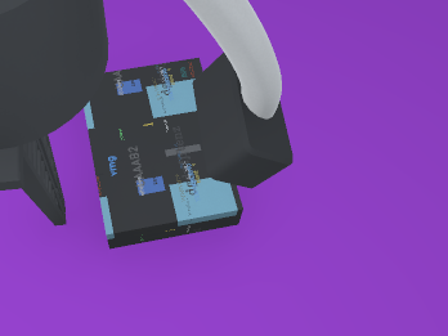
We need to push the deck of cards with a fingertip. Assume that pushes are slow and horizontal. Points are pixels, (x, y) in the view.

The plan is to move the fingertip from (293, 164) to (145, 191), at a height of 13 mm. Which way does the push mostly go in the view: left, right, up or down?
left

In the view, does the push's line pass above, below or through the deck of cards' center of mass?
Below it

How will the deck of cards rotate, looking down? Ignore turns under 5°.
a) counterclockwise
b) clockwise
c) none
b
